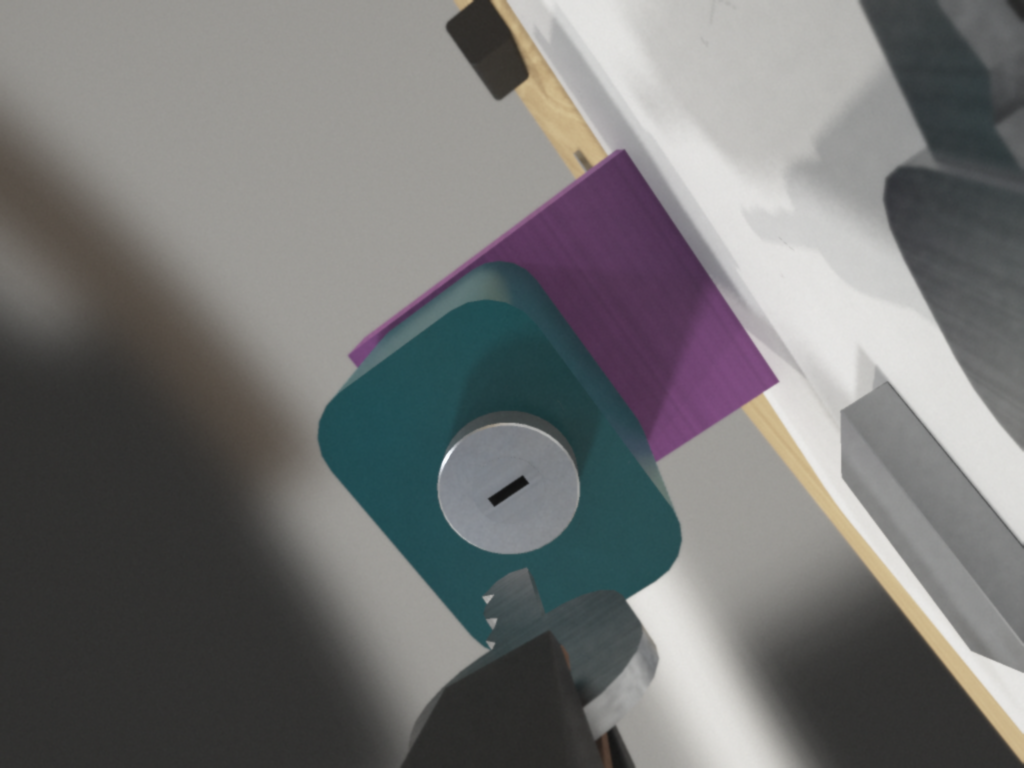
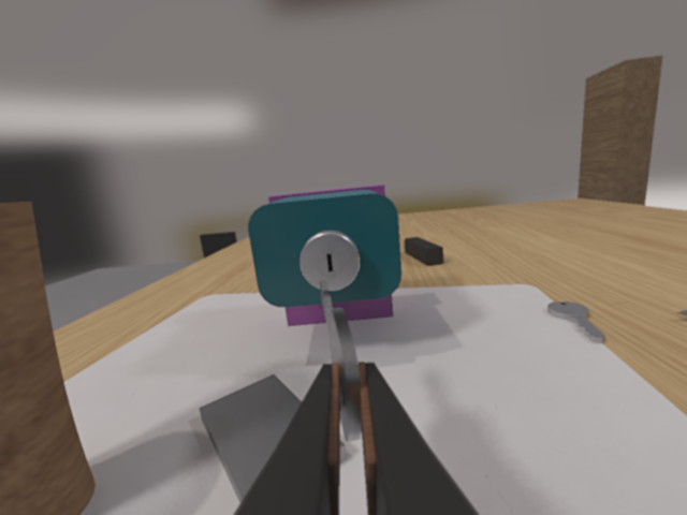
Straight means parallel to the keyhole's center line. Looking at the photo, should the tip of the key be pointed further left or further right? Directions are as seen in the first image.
It should be pointed further right.

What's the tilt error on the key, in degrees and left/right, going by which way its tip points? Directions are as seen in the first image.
3.9° left

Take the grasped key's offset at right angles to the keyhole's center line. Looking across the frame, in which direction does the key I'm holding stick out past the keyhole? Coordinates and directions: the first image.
To the right.

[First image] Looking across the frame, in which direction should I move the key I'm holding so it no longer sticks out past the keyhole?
To the left.

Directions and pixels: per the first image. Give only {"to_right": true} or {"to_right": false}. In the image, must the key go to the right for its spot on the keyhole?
{"to_right": false}

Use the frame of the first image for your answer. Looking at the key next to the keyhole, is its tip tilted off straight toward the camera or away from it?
Its tip is tilted off away from the camera.

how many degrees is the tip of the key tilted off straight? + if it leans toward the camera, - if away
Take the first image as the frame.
-15.2°

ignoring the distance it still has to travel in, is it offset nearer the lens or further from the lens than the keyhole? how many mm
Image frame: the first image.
further from the lens, 0.9 mm

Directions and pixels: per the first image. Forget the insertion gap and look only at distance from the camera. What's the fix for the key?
Move it toward the camera.

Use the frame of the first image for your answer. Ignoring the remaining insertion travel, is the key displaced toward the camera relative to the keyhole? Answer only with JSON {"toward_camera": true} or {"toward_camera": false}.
{"toward_camera": false}

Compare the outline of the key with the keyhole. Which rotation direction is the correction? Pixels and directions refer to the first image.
Counterclockwise

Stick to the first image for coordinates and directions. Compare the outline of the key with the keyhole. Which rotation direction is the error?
Clockwise
